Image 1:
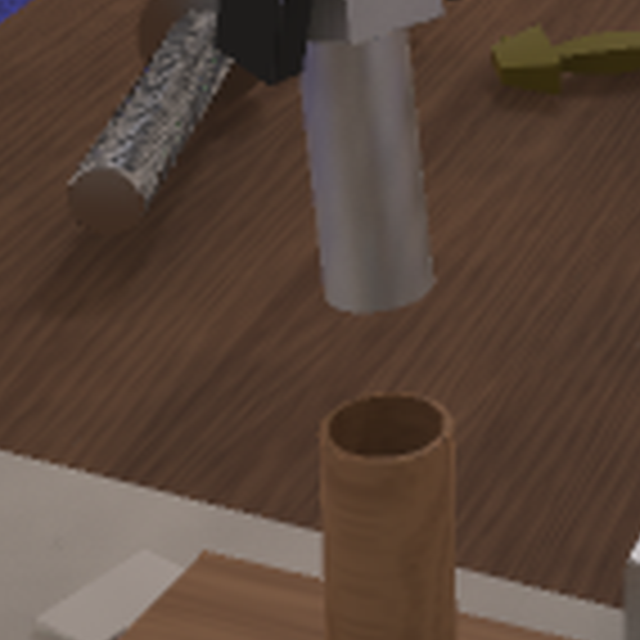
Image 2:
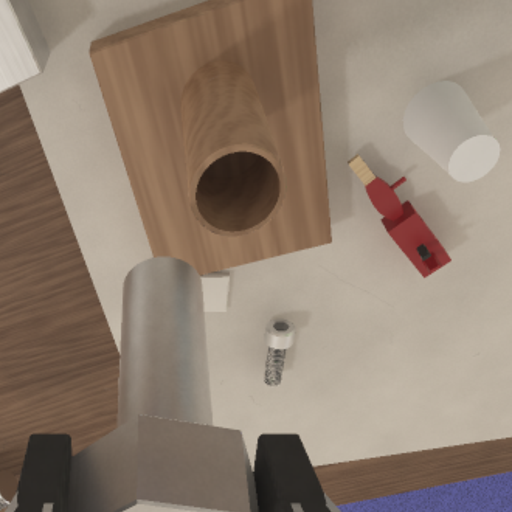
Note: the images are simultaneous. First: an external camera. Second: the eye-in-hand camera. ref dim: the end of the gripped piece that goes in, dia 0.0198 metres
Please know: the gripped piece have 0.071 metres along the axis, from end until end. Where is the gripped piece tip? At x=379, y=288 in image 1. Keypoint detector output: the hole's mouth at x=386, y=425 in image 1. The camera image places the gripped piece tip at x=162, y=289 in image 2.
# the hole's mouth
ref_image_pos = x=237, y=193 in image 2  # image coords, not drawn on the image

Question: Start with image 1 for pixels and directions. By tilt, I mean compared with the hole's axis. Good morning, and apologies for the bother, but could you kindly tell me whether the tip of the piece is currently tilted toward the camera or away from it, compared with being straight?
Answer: Toward

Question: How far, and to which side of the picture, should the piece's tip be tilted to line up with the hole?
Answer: 4.6° to the left

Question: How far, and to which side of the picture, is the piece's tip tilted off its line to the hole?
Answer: 4.6° to the right

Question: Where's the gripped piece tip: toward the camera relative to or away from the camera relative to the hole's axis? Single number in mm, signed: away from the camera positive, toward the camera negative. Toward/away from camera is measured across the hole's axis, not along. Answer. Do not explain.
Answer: 25.8

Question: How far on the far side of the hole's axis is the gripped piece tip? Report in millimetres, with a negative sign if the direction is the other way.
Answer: 25.8
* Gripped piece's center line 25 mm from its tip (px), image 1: x=365, y=160
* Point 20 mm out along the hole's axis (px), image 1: x=384, y=324
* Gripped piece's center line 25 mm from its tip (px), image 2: x=163, y=362
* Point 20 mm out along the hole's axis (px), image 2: x=246, y=235
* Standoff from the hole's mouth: 12.8 mm
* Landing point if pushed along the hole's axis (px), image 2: x=161, y=261
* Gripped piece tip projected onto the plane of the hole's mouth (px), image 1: x=381, y=350
